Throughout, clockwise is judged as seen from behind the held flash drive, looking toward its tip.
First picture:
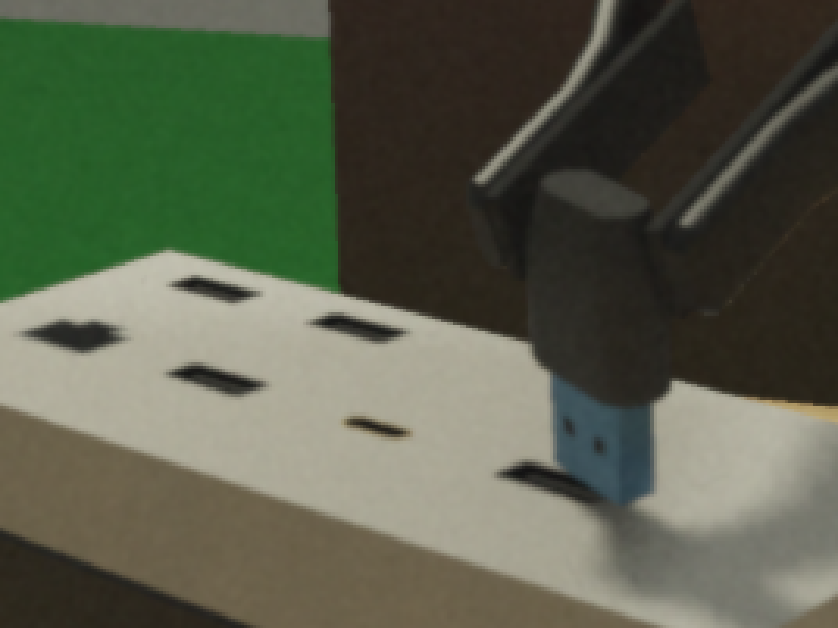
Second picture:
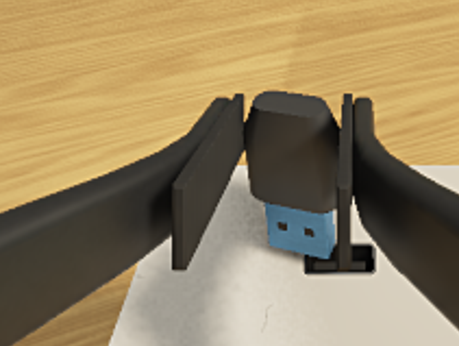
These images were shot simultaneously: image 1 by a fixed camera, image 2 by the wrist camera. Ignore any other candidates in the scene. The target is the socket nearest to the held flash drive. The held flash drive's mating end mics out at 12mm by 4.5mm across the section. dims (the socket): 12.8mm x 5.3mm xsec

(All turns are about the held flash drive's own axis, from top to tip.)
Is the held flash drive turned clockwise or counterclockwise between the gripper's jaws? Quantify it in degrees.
17° clockwise
